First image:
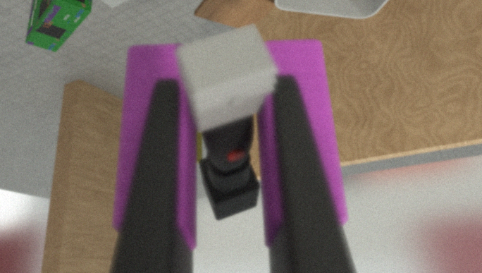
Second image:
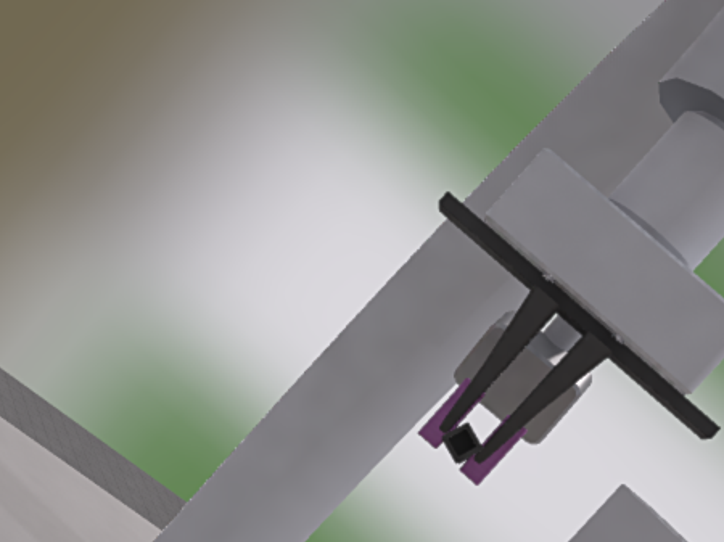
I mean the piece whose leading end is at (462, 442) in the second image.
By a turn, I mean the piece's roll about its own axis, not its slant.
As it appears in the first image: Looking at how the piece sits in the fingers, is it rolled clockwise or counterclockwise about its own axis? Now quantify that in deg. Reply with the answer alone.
19° counterclockwise
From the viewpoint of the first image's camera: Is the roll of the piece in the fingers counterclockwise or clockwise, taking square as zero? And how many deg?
19° counterclockwise
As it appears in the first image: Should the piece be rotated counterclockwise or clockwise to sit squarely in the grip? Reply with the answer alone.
clockwise
